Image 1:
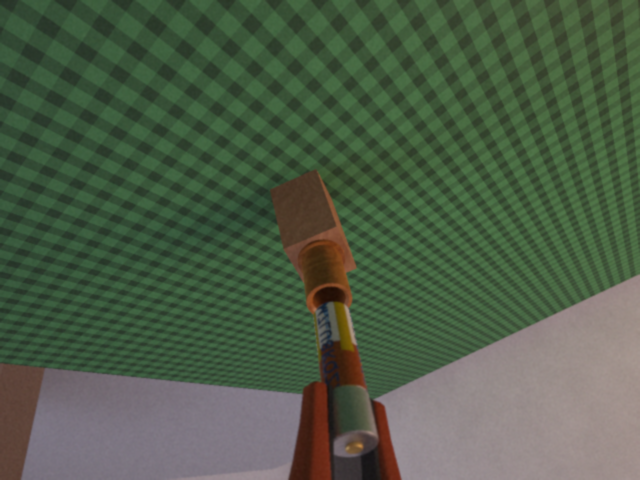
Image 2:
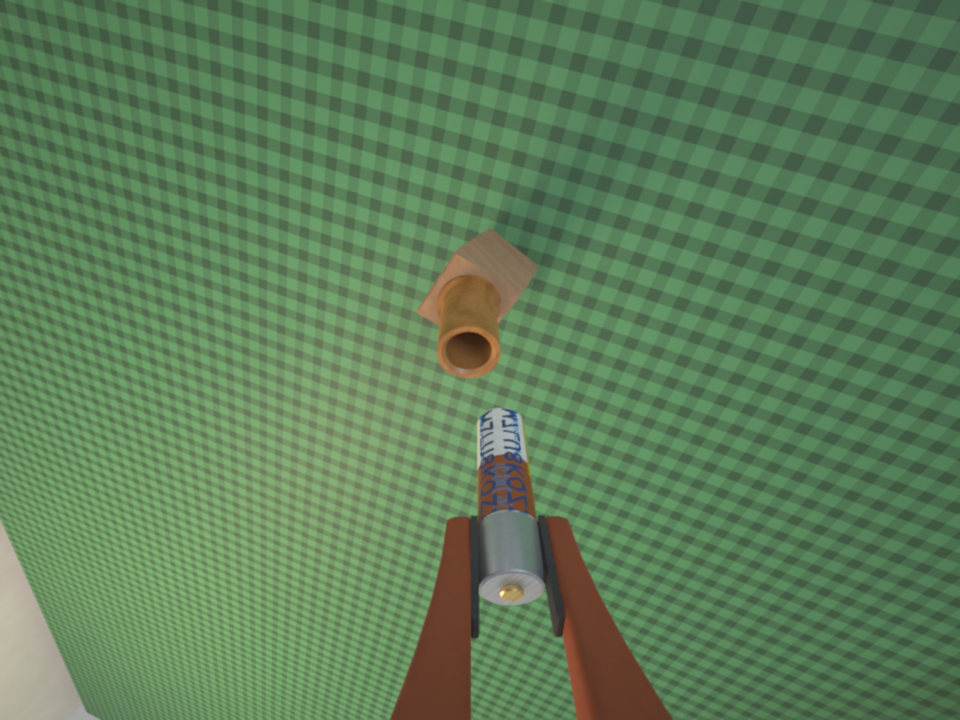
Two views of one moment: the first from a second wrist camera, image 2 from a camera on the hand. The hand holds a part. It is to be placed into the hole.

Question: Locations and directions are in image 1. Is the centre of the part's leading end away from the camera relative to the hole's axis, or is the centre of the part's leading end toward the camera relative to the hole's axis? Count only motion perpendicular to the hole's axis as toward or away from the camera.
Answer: toward
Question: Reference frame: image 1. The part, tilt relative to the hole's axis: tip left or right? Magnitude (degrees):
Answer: right, 1°
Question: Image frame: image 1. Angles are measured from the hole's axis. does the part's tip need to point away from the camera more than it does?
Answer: yes
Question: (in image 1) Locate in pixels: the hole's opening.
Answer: (329, 301)
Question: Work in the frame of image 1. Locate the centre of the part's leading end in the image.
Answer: (331, 314)
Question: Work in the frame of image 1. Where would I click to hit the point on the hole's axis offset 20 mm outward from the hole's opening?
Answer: (335, 333)
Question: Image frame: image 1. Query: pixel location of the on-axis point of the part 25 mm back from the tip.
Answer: (340, 369)
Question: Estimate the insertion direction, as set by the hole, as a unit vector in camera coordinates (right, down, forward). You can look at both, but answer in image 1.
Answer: [-0.11, -0.54, 0.83]
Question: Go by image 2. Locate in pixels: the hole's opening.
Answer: (468, 353)
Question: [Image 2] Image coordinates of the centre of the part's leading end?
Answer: (500, 424)
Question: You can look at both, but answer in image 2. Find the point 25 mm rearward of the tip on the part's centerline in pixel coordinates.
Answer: (505, 491)
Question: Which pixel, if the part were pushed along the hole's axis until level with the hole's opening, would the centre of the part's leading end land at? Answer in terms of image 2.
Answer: (496, 377)
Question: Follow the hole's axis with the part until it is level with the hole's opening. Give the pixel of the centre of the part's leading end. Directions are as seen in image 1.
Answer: (324, 277)
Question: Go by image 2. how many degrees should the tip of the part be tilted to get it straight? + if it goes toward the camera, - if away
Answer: +2°
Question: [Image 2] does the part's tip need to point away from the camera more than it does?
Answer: no
